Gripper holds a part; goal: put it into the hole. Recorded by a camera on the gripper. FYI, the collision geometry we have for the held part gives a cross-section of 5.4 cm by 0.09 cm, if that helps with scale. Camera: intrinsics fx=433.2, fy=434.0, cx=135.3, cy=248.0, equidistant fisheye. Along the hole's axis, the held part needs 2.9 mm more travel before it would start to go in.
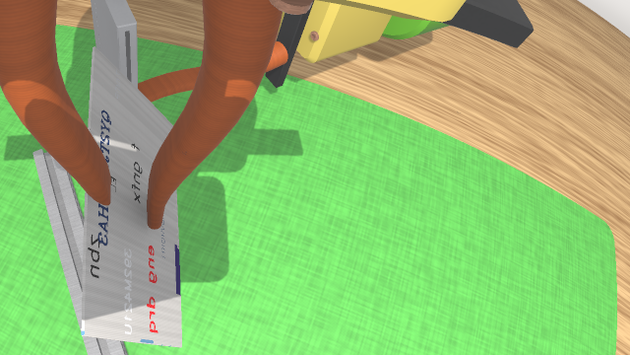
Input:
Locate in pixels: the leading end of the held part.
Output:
(138,90)

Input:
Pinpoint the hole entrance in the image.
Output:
(129,87)

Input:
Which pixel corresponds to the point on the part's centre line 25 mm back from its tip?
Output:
(138,151)

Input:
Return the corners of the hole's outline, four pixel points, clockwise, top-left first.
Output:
(125,33), (129,32), (133,129), (129,130)

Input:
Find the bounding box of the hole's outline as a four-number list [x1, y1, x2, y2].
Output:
[125, 32, 133, 130]

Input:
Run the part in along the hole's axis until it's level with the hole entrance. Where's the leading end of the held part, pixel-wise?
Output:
(135,84)

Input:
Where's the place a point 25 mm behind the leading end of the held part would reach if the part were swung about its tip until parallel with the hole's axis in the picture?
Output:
(160,145)

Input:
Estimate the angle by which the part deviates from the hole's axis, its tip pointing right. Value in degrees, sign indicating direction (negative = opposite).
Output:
16.3

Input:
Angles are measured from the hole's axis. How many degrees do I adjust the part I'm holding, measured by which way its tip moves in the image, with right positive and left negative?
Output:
-16.3°

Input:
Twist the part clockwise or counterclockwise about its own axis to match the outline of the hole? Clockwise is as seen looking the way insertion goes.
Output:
clockwise

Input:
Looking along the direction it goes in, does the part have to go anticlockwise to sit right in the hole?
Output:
No

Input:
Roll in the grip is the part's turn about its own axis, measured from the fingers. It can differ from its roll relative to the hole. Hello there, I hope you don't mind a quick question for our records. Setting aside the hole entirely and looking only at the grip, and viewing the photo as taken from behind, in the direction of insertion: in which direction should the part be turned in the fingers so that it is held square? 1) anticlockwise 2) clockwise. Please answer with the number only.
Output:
2

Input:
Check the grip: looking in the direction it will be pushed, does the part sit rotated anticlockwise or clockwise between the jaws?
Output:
It sits rotated anticlockwise between the jaws.

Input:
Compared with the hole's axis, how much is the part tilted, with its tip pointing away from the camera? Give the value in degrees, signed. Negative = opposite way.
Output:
0.0
